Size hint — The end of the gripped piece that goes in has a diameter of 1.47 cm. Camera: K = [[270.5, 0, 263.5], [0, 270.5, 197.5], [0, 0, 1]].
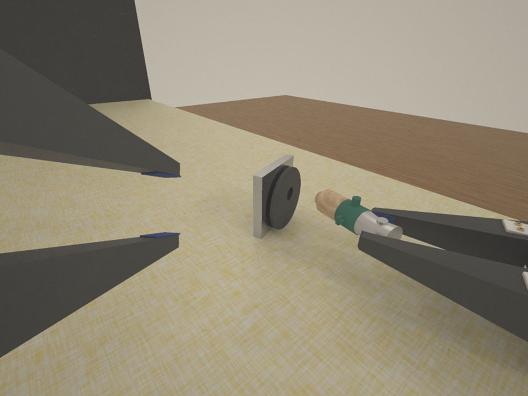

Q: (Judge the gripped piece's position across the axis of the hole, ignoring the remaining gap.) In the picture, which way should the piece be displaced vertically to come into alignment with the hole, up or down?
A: Down
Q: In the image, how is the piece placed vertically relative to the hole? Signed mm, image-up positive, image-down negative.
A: +4.3 mm
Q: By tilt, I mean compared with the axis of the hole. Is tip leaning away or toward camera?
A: away
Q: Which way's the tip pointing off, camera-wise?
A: Away from the camera.
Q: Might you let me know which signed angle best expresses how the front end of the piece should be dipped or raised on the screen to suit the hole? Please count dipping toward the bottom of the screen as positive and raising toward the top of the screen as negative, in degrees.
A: +12°
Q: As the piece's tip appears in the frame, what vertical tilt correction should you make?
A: Tip tilted down
